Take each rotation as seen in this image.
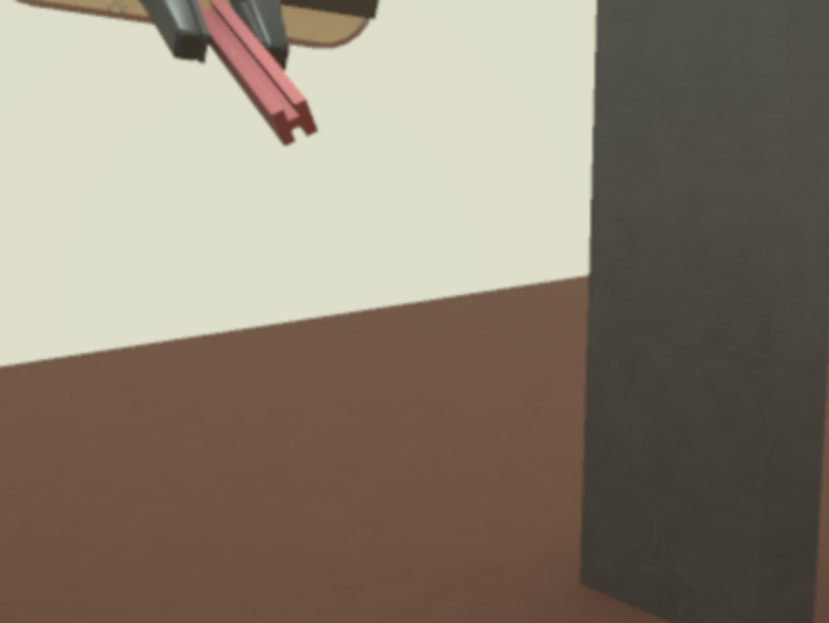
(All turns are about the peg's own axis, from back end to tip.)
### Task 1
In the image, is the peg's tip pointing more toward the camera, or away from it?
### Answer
Toward
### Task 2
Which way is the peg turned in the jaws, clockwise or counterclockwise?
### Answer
Counterclockwise
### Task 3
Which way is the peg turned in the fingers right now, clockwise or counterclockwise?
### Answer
Counterclockwise
